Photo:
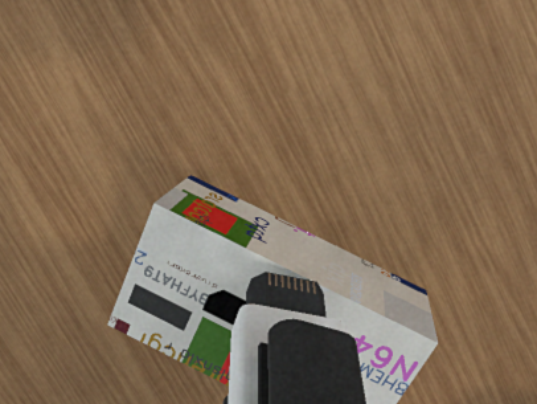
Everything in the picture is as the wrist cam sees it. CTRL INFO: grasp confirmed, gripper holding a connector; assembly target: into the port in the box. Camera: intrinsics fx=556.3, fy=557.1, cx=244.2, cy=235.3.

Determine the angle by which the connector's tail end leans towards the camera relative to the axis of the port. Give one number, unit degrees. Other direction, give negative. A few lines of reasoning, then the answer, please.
Tip at [286, 286]
10 mm back along its center line: [288, 322]
If it were straight, that would be at [279, 307]
The difference has a component of 12.5 px further from the camera
At about 4.31 px/mm, that's 12.5 / 4.31 = 2.9 mm
Its tail end leans asin(2.9 / 10) = 17° that way, so its tip points nearer to the camera
Final answer: -17
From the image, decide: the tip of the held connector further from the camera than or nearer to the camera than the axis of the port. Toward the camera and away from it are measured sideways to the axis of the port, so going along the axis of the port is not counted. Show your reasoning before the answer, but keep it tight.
Tip at [286, 286], port at [239, 313]
Gap along the axis ≈ 3.8 mm
Pushed straight in, it lands at [289, 280]
Its miss has a component of 49.6 px nearer to the camera
Scale that way ≈ 3.85 px/mm
Offset = 49.6 / 3.85 = 12.9 mm
Final answer: Nearer
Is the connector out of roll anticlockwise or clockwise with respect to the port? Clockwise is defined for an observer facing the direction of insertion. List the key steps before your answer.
Across its tip, its midline runs from [250, 279] to [322, 293]
Matched to the port, that would run from [251, 276] to [320, 296]
So it's rolled about 7° anticlockwise
Final answer: Anticlockwise
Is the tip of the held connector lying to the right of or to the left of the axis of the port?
Right
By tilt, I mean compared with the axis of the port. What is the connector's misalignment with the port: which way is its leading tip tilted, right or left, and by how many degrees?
Left, 17 degrees
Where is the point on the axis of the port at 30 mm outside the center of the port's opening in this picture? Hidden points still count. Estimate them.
[205, 386]
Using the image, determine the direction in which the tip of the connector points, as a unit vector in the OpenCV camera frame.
[0.02, -0.66, 0.75]
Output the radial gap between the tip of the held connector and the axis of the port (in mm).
15.0
